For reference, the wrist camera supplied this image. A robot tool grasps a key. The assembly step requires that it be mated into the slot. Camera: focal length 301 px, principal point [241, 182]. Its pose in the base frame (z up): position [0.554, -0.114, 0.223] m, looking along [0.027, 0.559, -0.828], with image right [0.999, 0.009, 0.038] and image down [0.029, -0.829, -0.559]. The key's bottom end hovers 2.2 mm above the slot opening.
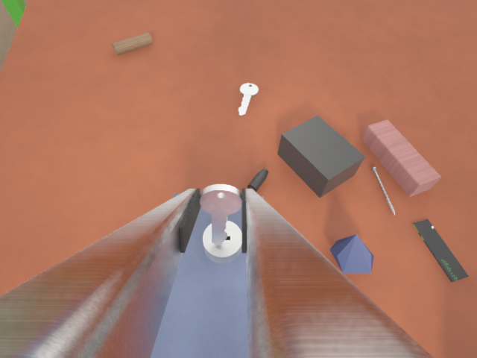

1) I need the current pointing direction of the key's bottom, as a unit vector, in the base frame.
[-0.04, -0.11, -0.99]

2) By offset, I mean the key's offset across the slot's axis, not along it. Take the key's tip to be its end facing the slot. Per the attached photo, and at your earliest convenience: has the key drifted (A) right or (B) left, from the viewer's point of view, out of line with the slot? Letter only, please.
B

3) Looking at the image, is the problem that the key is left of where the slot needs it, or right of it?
It's left of it.

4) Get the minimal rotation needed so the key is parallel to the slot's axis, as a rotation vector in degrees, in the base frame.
[6, -2, 0]

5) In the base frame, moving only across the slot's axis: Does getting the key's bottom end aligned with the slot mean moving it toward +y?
yes

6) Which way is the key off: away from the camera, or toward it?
toward

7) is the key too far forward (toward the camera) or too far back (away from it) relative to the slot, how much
too far forward, 4.2 mm

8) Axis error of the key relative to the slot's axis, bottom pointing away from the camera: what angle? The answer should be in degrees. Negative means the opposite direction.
-6

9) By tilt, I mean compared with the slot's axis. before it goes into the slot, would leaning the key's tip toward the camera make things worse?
yes

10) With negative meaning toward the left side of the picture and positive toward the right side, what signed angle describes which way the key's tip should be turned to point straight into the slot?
+3°

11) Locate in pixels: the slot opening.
[222, 237]

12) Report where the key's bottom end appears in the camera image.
[219, 243]

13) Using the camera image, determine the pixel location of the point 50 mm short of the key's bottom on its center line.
[221, 189]

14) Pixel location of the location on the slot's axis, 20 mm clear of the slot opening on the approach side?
[222, 223]

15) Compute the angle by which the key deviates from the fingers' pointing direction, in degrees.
58 deg

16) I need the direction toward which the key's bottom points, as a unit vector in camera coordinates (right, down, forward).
[-0.08, 0.65, 0.76]

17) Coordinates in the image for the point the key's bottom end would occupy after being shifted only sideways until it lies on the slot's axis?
[222, 236]

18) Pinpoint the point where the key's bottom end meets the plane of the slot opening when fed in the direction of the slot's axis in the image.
[219, 244]
